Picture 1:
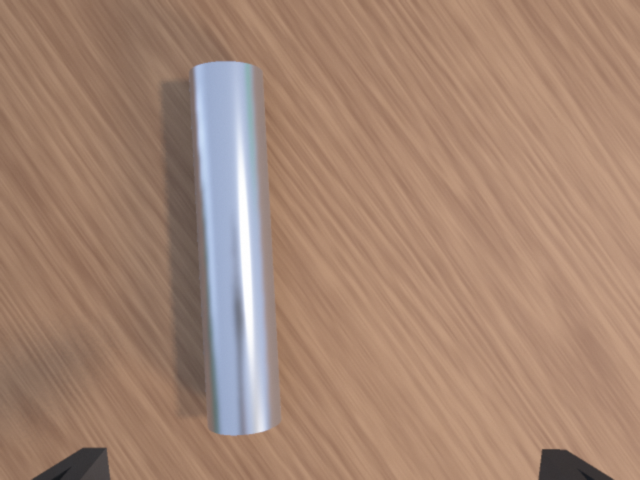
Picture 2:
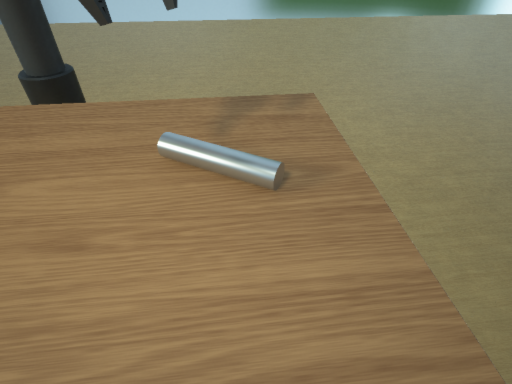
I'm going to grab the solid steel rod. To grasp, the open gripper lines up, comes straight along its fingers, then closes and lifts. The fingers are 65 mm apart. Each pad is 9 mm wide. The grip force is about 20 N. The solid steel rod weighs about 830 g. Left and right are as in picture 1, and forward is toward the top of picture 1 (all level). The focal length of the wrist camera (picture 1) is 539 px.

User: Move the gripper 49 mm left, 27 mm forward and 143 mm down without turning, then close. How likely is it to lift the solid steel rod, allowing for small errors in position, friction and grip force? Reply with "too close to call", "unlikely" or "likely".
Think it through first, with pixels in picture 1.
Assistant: Open fingertips: (129, 261) and (284, 262)
Their height above the table: 15 mm
Way in: clear.
The fingers overlap it by 17 mm from their tips.
Width at the pads: 30 mm
Once gripped, the pads press on it head-on.
Weight: about 830 g
Center of mass: (235, 247)
The pads can hold that.
Answer: likely
